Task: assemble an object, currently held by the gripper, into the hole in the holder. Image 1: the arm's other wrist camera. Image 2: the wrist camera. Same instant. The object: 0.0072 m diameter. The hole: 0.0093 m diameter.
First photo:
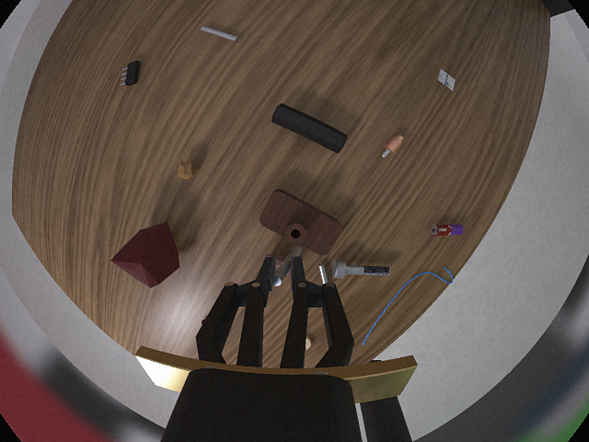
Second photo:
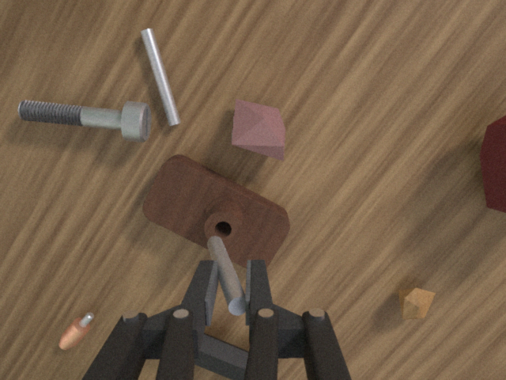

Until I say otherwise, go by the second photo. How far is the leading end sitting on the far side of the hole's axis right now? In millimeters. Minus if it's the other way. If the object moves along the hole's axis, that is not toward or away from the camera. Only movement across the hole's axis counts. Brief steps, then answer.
The second photo: leading end at [214, 243], hole at [223, 229]
The first photo: leading end at [297, 249], hole at [295, 233]
Let g be the gap along the axis, d the offset away from the second photo's camera, and s the offset to the right in the second photo
s ≈ -2.5 mm
In the second photo it looks 7.2 mm out along the axis: 0.37 g + 0.93 d + 0.01 s = 7.2
In the first photo it looks 13.2 mm out along the axis: 0.34 g - 0.92 d - 0.22 s = 13.2
Solving: g = 28.0 mm, d = -3.4 mm
Answer: -3.4
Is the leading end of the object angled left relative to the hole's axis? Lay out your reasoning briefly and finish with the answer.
Leading end at [214, 243]
50 mm back along its center line: [236, 299]
If it were straight, that would be at [200, 299]
The difference has a component of 35.5 px right
At about 2.84 px/mm, that's 35.5 / 2.84 = 12.5 mm
Its back end leans asin(12.5 / 50) = 14° that way, so its leading end points left
Answer: Yes
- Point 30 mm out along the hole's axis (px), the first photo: [295, 246]
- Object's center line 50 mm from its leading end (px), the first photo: [277, 278]
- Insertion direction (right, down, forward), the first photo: [0.01, -0.28, 0.96]
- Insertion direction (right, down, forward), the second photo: [0.01, -0.28, 0.96]
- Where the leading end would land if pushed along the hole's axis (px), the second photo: [220, 222]
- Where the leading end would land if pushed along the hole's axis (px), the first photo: [297, 237]
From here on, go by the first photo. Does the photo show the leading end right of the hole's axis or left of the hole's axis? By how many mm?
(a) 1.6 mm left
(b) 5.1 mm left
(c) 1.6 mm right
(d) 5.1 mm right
c
